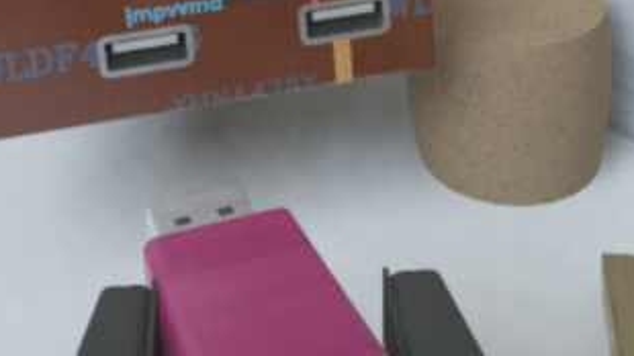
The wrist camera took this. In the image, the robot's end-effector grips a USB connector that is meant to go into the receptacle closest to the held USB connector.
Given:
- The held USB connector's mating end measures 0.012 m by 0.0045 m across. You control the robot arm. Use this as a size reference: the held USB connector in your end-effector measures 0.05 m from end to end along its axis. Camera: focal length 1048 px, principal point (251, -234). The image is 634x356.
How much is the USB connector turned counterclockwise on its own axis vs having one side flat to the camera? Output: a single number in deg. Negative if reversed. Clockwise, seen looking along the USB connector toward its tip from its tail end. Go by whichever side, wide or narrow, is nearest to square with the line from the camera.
-20

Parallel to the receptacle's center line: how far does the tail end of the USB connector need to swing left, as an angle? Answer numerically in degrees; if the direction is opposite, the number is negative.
+9

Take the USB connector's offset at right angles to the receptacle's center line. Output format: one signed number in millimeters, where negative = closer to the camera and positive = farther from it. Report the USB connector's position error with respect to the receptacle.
7

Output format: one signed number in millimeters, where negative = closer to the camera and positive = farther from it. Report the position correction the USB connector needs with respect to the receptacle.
-7

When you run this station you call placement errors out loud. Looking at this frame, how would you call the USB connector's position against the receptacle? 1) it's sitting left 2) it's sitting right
2

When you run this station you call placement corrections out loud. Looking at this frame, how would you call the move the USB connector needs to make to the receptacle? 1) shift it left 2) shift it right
1

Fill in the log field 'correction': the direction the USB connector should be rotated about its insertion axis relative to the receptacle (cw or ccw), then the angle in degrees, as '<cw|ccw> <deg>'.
ccw 3

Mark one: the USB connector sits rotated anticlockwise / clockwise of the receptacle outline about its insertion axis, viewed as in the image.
clockwise

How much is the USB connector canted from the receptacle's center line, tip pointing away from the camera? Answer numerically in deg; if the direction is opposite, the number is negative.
+6

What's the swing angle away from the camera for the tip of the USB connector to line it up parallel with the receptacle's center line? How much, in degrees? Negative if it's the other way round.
-6

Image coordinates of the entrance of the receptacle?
(146, 51)

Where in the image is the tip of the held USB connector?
(194, 210)

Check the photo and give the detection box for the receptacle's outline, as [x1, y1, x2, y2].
[103, 30, 188, 72]

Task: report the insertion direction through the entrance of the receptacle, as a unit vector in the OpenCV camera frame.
[-0.16, -0.22, 0.96]

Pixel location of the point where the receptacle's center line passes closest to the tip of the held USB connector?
(161, 163)

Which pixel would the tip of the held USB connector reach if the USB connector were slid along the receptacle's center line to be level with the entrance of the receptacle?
(173, 91)

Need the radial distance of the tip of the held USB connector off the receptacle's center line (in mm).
8 mm
